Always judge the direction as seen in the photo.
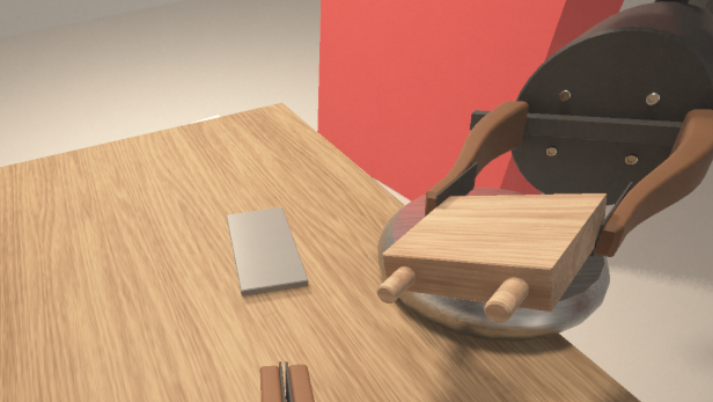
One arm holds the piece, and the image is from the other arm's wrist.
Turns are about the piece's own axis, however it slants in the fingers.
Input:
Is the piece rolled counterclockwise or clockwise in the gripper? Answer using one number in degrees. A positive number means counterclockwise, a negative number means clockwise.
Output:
12
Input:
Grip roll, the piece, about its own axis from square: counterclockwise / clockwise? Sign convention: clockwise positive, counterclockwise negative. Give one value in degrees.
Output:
-12
